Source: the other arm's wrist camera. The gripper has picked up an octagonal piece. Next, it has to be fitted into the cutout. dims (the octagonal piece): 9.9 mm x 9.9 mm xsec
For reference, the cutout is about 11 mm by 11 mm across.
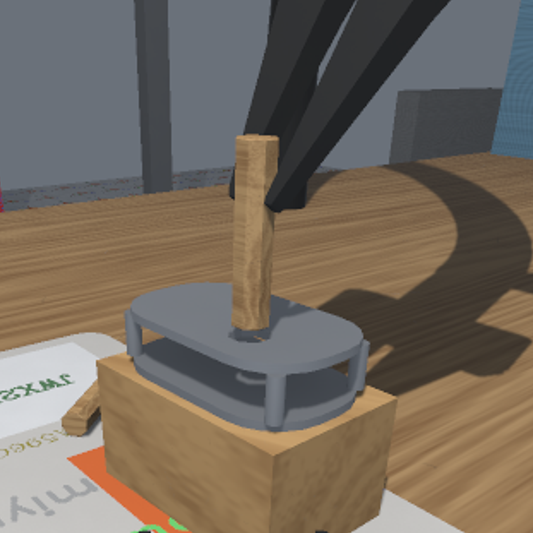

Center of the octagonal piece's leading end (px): (250, 324)
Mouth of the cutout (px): (249, 334)
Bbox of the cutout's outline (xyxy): [229, 327, 270, 342]
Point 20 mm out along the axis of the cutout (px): (252, 259)
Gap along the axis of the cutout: 2.8 mm
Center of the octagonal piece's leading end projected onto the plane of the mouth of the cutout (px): (249, 334)
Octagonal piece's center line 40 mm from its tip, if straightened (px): (255, 160)
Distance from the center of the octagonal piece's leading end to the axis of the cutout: 0.2 mm
